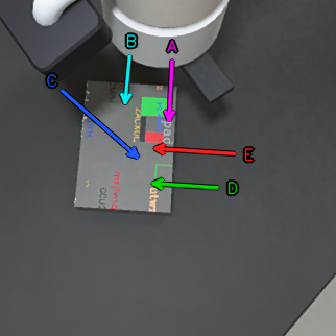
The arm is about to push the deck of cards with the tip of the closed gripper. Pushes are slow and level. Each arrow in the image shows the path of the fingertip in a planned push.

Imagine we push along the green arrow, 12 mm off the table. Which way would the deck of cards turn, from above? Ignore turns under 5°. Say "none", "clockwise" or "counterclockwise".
clockwise
